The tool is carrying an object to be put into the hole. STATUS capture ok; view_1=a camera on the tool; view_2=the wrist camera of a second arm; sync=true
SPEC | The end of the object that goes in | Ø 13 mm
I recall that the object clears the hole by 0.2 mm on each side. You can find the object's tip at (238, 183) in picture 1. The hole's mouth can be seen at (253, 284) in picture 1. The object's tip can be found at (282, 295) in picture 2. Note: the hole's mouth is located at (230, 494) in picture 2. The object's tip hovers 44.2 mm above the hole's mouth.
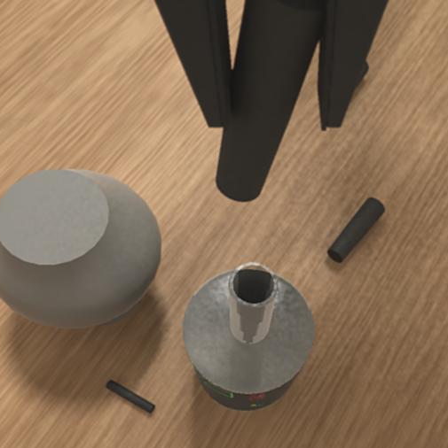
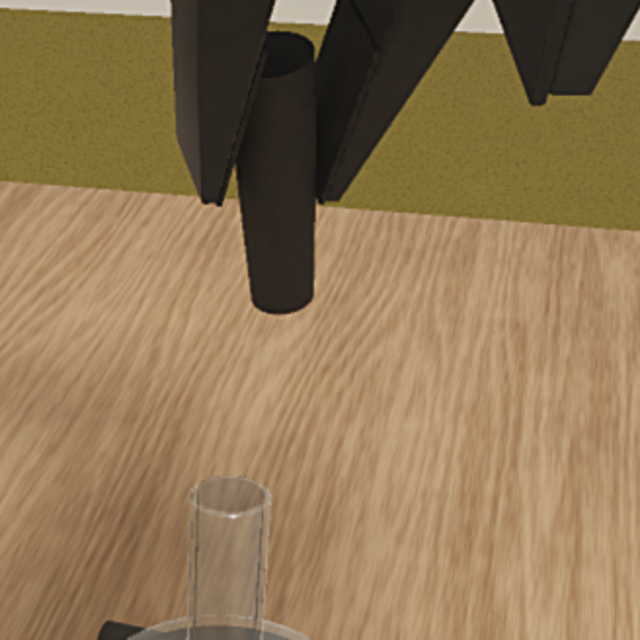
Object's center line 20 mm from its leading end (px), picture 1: (257, 114)
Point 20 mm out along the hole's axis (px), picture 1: (256, 258)
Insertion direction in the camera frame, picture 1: [-0.11, 0.30, 0.95]
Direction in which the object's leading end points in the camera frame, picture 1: [-0.28, 0.46, 0.84]
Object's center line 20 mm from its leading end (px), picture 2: (277, 196)
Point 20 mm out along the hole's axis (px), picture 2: (234, 403)
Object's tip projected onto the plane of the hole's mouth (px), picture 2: (269, 510)
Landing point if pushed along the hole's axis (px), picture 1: (238, 261)
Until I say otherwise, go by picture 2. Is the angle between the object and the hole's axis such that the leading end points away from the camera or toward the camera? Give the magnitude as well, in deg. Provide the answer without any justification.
14° away
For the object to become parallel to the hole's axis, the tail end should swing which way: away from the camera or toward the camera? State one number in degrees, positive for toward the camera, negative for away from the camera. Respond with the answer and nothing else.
-14
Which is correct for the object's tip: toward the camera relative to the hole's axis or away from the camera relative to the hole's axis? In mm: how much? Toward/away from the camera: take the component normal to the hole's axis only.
5 mm toward
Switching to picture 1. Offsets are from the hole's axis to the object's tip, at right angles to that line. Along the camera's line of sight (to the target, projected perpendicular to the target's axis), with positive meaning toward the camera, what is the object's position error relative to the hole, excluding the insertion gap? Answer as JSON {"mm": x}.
{"mm": -8}
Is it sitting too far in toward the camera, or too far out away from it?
Too far out away from it
